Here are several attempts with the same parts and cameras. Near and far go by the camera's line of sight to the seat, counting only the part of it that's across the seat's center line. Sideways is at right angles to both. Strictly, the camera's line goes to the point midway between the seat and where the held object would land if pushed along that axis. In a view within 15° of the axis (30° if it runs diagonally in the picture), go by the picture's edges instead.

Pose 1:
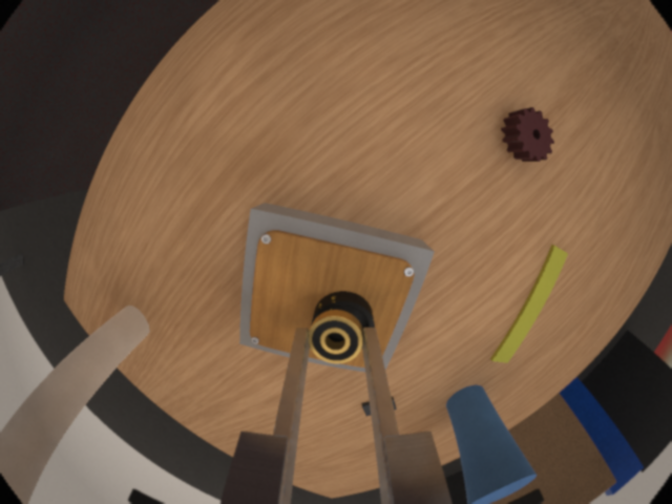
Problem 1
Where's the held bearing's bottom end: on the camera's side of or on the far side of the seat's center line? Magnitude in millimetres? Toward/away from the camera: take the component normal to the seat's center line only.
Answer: 3 mm to the camera's side
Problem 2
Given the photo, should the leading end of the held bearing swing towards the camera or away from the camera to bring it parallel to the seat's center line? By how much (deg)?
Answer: 9° towards
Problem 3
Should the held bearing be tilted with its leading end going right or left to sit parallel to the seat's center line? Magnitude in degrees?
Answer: 5° left
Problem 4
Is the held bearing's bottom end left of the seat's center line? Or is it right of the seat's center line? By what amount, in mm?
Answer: 3 mm left
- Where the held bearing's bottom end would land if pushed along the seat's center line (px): (337, 325)

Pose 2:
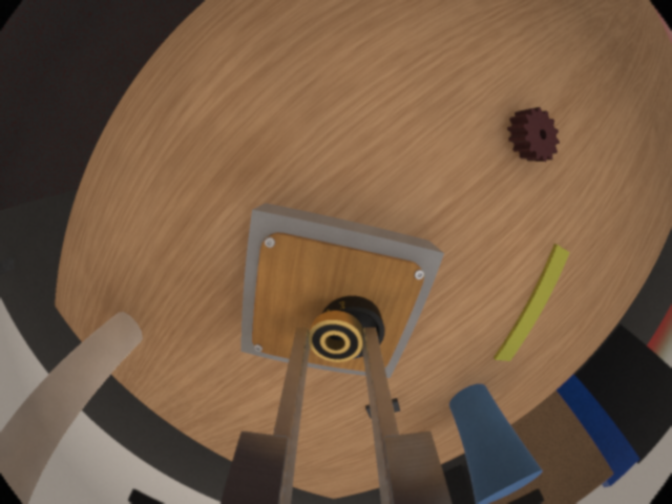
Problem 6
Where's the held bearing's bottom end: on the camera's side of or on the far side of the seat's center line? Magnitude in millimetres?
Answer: 4 mm to the camera's side
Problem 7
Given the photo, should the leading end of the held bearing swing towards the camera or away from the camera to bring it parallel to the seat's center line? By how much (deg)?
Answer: 0°
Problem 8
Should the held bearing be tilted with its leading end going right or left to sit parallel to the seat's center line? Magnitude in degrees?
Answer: 7° left
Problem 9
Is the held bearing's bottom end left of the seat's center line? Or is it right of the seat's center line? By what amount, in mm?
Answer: 9 mm left
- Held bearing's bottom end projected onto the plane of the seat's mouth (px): (336, 330)

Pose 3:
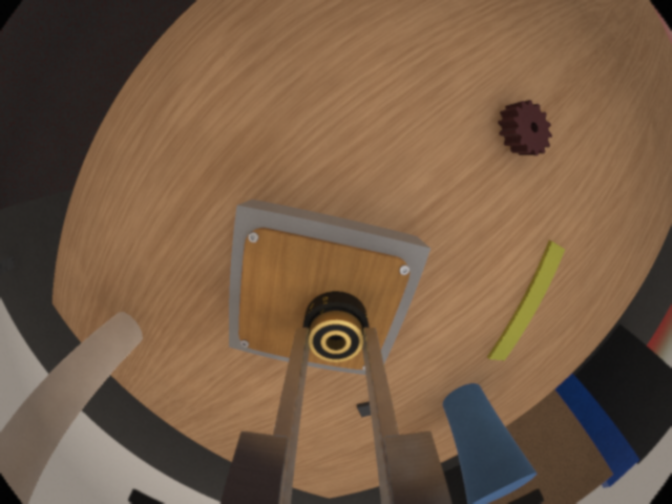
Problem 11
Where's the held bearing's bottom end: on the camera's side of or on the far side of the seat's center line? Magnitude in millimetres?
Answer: 0 mm
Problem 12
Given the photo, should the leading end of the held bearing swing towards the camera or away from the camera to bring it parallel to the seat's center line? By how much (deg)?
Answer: 0°
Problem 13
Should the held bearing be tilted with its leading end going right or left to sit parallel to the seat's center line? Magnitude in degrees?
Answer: 0°
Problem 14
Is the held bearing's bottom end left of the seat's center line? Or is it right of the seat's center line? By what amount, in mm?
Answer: 0 mm
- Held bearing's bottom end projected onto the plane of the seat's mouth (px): (335, 330)

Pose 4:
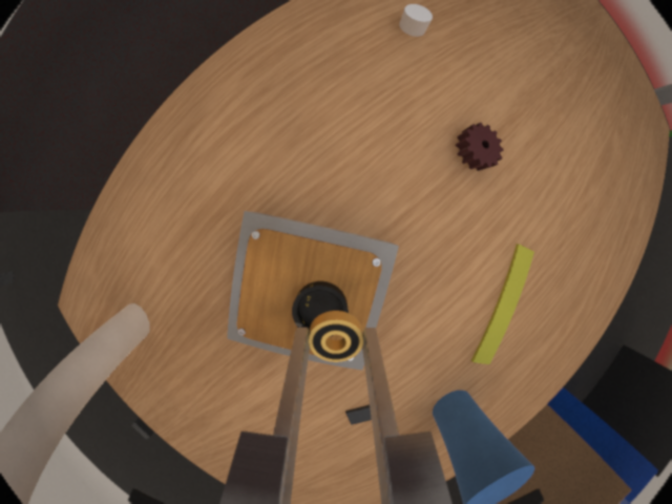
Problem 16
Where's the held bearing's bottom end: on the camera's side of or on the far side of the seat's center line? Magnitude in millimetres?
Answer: 0 mm
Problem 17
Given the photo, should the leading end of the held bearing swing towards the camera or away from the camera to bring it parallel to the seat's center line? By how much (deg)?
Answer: 11° away
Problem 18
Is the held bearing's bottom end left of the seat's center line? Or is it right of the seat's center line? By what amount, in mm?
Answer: 11 mm right
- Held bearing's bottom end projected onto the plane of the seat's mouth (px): (335, 314)

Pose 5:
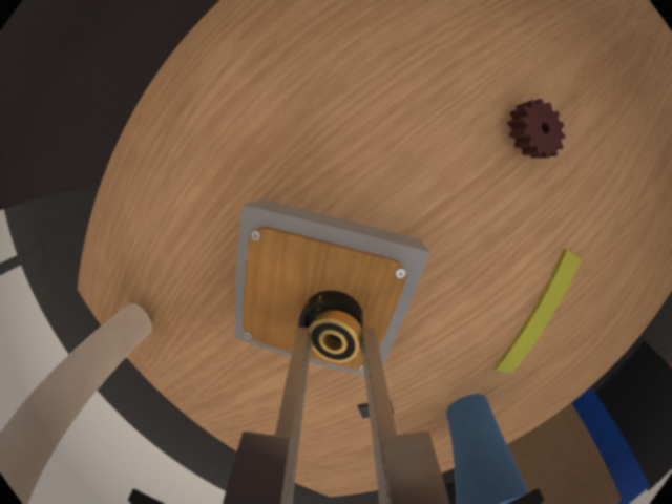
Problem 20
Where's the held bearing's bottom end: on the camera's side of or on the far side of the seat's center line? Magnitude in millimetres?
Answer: 3 mm to the camera's side
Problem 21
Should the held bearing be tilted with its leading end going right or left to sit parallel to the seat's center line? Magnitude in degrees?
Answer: 11° left
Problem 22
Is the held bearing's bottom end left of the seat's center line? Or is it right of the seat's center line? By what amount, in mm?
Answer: 5 mm right
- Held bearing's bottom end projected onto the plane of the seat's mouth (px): (339, 327)

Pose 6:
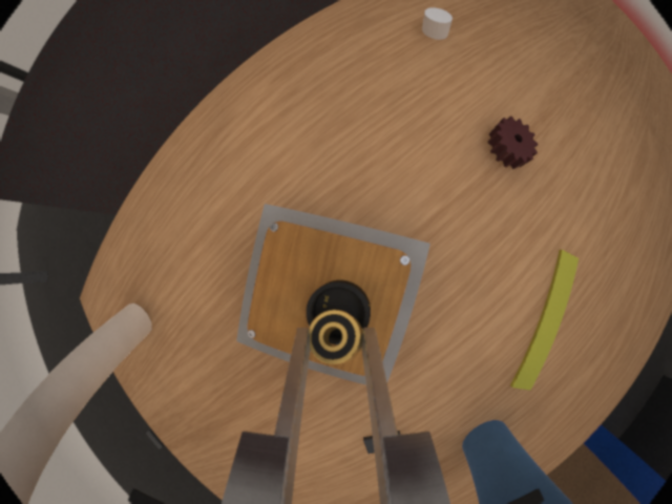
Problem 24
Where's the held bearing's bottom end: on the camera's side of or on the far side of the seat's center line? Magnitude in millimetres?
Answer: 11 mm to the far side
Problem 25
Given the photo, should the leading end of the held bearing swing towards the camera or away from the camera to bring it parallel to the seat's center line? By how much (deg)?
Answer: 18° towards
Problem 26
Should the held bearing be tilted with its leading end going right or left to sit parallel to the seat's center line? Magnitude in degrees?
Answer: 19° left
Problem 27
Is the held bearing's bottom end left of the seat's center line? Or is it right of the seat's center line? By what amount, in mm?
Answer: 7 mm right
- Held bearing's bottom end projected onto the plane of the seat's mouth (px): (339, 334)

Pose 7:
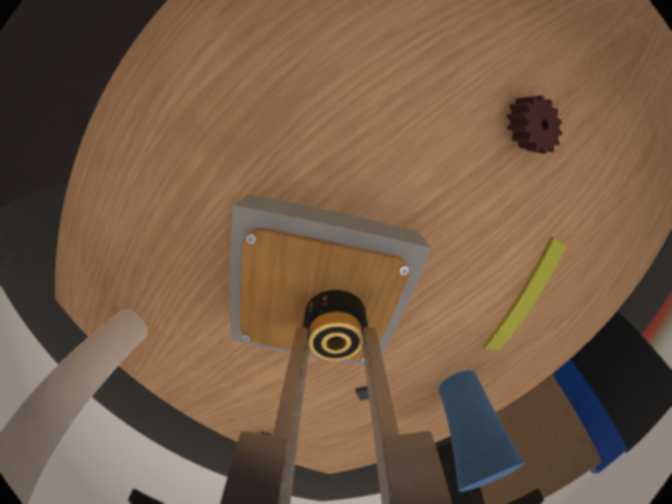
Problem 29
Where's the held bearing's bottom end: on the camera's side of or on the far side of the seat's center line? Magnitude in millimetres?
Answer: 2 mm to the camera's side
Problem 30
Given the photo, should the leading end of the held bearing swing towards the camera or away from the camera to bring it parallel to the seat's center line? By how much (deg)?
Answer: 0°
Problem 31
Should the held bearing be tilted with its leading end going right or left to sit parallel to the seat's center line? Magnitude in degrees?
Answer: 3° right
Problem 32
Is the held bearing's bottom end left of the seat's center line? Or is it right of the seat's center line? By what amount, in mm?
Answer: 0 mm
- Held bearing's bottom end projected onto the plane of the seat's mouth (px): (335, 325)

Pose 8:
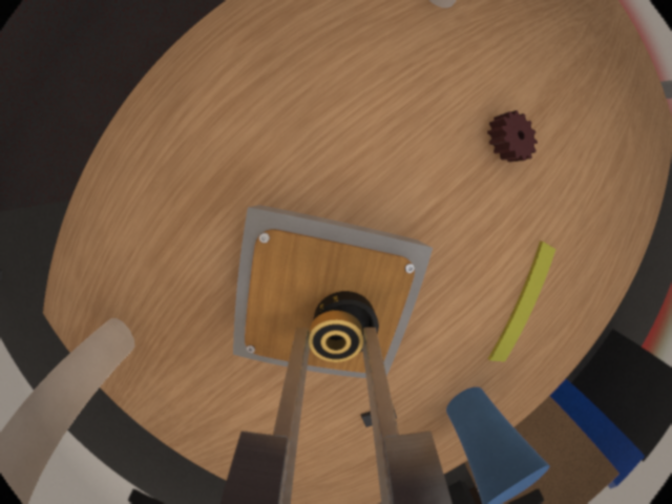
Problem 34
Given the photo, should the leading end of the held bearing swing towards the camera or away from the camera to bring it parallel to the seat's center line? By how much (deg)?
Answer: 5° away
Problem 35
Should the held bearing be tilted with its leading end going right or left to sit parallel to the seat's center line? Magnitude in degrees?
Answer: 4° left
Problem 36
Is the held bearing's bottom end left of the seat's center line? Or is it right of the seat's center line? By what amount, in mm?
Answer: 6 mm left
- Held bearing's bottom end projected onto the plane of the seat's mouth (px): (335, 330)
